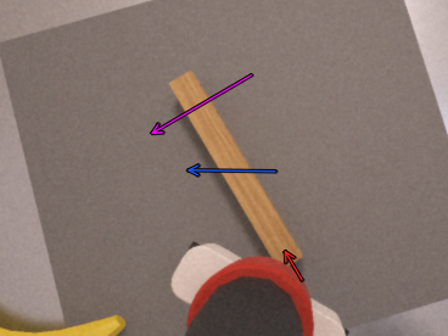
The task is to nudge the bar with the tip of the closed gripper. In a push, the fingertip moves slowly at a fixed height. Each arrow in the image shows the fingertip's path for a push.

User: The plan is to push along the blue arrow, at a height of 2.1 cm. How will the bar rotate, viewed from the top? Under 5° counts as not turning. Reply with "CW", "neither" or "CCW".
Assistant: CW
